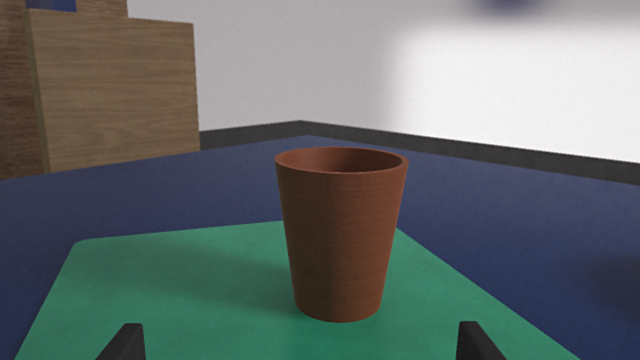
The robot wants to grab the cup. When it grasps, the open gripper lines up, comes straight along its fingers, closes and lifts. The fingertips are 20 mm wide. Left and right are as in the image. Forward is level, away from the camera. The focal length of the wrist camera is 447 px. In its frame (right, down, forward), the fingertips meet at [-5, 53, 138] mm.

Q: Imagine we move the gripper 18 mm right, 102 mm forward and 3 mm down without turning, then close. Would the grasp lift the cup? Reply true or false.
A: false

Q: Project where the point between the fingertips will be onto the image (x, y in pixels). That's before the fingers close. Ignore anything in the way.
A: [343, 238]
